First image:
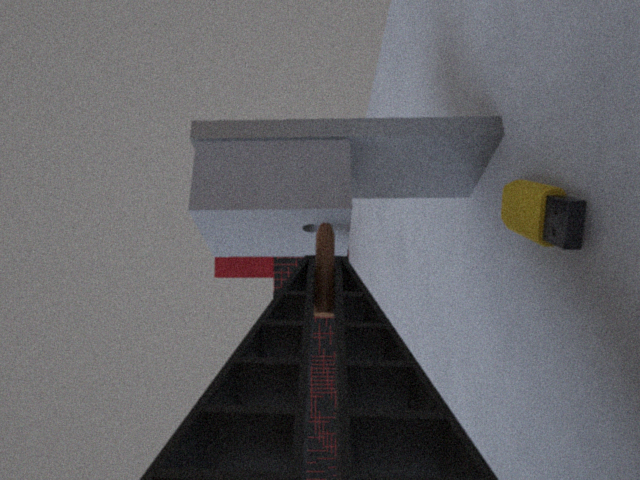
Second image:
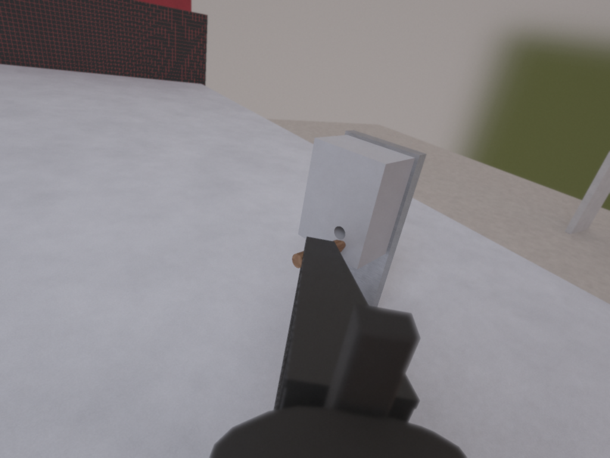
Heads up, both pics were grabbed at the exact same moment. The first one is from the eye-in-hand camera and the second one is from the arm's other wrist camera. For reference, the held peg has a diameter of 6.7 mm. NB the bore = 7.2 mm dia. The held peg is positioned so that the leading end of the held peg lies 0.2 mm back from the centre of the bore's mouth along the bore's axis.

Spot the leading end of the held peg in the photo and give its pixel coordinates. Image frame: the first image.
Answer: x=325, y=224
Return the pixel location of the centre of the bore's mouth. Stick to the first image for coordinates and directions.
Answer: x=311, y=228
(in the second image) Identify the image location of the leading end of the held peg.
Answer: x=342, y=244
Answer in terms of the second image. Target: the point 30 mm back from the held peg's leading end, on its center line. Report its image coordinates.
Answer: x=301, y=259
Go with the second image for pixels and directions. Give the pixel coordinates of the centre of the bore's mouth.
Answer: x=339, y=232
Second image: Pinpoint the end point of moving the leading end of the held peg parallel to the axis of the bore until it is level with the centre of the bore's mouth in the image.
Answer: x=342, y=244
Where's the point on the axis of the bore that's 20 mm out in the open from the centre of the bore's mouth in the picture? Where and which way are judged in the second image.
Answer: x=314, y=243
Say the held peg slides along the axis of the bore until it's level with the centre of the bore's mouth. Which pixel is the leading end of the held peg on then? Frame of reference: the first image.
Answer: x=325, y=224
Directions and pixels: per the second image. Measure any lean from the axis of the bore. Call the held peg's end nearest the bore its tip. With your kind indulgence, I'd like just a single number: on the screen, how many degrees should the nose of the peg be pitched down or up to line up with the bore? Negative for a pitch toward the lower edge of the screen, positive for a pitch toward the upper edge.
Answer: +3°
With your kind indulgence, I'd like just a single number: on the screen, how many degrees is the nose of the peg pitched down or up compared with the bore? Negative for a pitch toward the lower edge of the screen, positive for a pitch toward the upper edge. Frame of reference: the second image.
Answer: -3°
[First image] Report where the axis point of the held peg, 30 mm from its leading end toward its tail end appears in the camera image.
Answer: x=324, y=307
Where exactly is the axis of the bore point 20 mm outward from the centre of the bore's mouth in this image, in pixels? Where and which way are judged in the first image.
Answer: x=311, y=280
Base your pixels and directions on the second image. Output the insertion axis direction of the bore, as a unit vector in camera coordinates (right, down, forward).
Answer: [0.67, -0.24, 0.70]
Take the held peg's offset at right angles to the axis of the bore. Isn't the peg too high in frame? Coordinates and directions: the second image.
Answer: No
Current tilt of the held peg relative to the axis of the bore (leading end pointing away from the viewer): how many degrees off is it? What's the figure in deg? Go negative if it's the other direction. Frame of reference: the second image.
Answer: -1
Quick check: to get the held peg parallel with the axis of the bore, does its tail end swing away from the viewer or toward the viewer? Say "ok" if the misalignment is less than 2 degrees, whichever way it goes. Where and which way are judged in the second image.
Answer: ok
